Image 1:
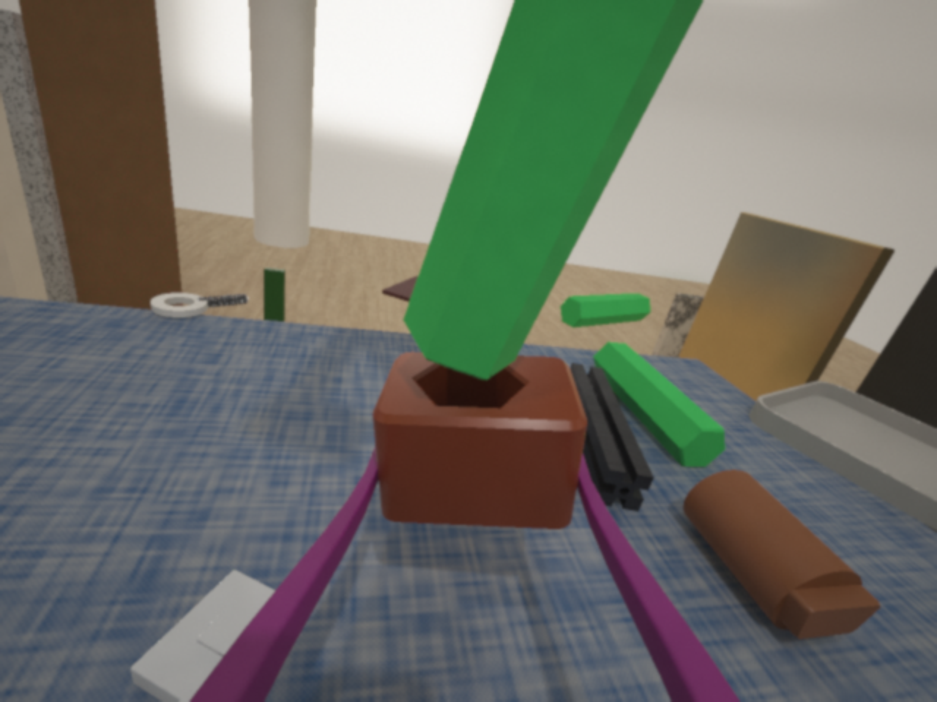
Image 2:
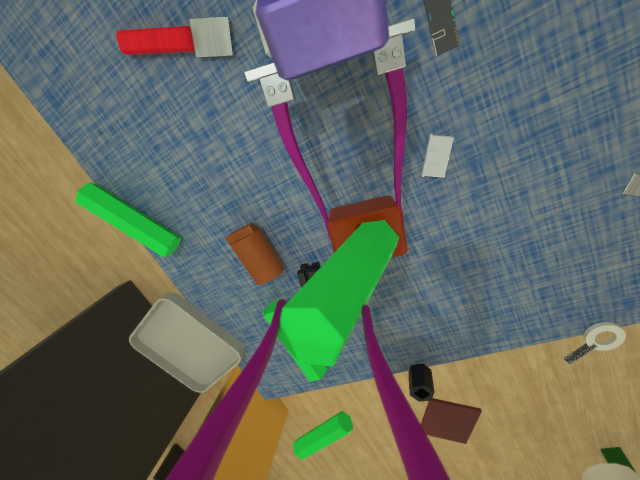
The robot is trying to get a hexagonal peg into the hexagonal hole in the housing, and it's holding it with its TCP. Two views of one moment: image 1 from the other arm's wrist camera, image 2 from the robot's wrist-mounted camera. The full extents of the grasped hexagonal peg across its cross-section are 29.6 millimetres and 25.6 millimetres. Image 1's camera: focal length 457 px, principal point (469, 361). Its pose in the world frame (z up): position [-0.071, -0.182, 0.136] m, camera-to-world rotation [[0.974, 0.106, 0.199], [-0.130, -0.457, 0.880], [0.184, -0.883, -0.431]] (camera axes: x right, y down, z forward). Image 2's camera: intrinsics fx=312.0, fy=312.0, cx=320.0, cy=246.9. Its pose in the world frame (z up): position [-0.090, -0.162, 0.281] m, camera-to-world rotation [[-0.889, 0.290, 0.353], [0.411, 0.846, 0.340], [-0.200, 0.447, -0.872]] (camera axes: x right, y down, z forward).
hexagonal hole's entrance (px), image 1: (470, 379)
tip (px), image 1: (458, 344)
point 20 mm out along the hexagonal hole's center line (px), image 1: (471, 310)
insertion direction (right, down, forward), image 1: [-0.02, 0.89, 0.45]
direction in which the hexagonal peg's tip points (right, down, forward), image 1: [-0.36, 0.78, 0.51]
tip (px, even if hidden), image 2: (377, 239)
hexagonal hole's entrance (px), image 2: (372, 239)
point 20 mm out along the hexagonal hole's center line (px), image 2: (375, 251)
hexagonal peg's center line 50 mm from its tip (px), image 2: (354, 272)
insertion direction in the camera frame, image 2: [0.04, -0.40, 0.91]
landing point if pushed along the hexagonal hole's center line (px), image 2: (375, 232)
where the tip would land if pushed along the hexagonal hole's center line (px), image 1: (458, 388)
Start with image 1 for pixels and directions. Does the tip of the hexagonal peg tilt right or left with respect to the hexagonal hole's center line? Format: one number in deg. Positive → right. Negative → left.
-20
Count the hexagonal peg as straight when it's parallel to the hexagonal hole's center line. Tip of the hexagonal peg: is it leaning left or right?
Left.
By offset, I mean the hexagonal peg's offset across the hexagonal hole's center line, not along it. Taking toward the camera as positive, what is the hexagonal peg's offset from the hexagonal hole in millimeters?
5 mm
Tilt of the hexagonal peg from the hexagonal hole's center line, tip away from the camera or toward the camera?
away
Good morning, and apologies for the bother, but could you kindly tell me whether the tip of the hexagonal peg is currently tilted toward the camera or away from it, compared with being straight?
Away
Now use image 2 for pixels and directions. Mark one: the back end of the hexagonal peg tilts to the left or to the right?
left
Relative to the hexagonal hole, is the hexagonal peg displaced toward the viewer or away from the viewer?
Toward the viewer
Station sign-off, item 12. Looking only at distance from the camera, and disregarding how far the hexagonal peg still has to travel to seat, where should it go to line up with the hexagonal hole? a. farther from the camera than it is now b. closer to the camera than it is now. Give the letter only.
a
